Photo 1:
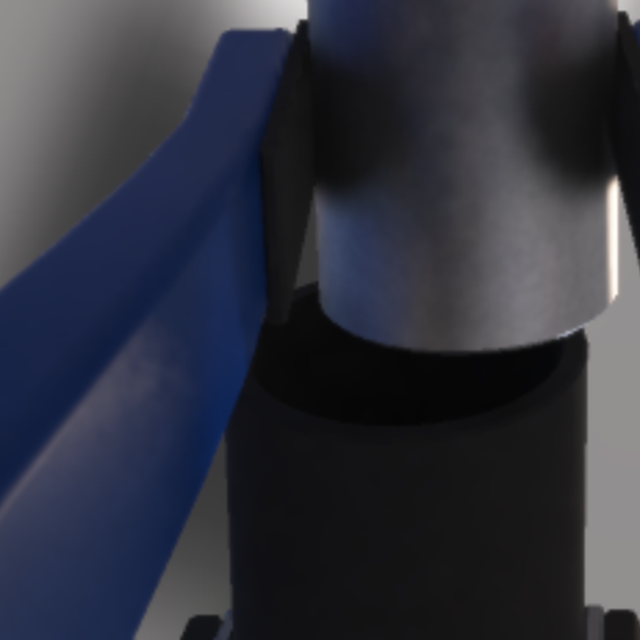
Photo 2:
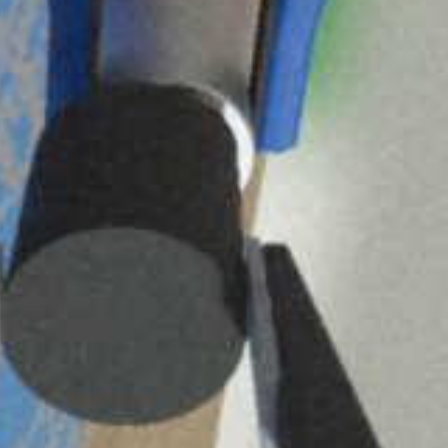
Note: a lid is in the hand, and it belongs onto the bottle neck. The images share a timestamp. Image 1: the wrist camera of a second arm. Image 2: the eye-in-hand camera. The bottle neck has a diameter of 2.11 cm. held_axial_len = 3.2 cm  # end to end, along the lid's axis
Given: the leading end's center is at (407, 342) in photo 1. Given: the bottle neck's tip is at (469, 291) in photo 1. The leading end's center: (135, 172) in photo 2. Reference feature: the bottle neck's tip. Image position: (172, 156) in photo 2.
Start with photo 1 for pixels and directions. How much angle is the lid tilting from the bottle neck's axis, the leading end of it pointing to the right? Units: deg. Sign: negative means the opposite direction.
0.9
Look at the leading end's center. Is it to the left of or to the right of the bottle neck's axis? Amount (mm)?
left, 4 mm
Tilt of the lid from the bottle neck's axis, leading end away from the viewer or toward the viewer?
toward
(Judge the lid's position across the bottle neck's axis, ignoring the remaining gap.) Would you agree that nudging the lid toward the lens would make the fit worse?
No
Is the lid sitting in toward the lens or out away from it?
out
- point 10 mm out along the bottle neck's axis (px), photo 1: (472, 422)
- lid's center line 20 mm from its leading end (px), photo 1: (410, 589)
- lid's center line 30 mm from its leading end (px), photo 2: (123, 322)
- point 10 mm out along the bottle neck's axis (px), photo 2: (172, 195)
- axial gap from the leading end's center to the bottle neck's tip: 4 mm
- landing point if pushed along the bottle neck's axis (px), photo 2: (136, 158)
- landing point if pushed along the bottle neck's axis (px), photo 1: (406, 290)
